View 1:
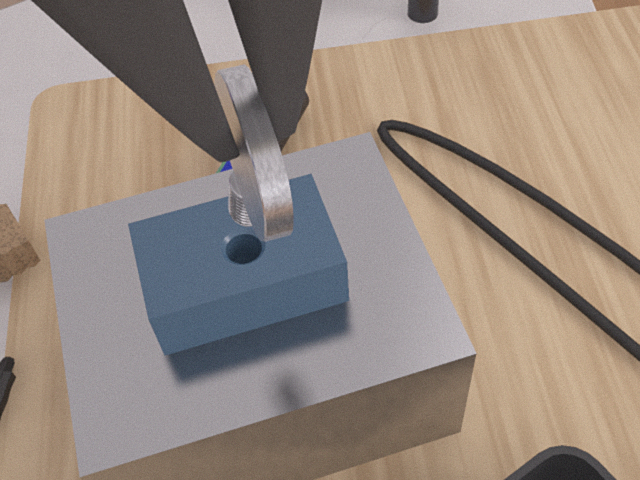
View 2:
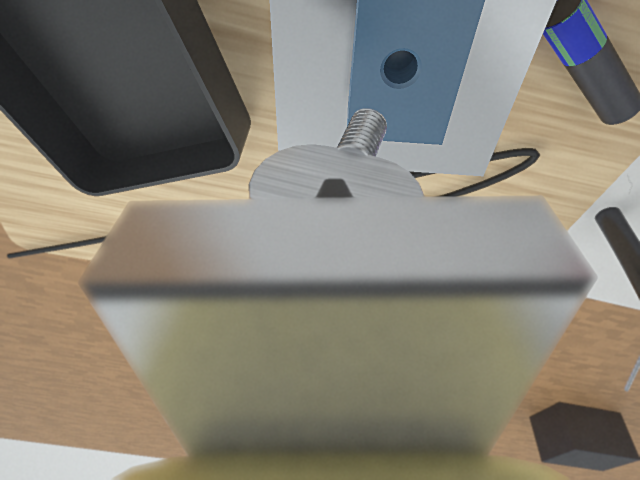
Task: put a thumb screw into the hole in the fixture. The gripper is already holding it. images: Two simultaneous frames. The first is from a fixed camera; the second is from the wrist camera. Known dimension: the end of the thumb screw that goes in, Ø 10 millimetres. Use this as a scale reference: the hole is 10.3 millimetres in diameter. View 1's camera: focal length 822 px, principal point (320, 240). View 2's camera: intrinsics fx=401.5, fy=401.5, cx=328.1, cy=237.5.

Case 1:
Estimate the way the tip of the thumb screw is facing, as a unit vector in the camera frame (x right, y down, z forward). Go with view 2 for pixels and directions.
[0.32, -0.75, 0.58]
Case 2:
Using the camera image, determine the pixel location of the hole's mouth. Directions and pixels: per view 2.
(400, 69)
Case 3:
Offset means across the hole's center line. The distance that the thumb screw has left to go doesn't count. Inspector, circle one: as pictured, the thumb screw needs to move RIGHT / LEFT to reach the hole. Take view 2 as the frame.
Right
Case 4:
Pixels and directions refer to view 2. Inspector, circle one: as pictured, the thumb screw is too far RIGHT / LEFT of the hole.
Left
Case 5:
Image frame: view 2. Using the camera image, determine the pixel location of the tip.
(369, 123)
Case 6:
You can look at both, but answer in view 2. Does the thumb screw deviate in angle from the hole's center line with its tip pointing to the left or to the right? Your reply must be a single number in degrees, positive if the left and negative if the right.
-16
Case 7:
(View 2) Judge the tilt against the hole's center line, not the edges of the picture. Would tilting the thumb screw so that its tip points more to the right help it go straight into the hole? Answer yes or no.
no
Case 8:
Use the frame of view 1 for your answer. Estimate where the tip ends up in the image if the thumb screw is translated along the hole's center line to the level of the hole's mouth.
(261, 271)
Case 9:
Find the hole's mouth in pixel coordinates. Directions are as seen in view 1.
(243, 246)
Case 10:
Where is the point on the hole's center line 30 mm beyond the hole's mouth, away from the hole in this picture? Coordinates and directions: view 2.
(409, 122)
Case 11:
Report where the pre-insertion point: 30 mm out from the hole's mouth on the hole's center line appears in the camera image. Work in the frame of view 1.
(227, 176)
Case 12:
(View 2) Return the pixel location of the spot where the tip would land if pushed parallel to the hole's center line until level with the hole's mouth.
(367, 75)
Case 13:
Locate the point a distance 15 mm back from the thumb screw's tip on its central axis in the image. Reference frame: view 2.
(352, 160)
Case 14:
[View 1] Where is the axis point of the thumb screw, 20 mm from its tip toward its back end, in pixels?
(250, 171)
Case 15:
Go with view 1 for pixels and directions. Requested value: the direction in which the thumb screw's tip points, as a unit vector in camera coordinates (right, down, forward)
[-0.11, 0.38, 0.92]
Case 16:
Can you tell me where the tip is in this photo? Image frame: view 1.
(248, 209)
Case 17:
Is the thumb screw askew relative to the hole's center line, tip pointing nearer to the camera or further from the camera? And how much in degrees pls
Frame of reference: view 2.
1° nearer
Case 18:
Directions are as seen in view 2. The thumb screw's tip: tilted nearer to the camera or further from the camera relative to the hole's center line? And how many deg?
1° nearer
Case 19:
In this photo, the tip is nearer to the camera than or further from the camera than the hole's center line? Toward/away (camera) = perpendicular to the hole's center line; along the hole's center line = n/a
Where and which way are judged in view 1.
nearer
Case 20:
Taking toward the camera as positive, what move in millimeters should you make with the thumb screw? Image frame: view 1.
-10 mm
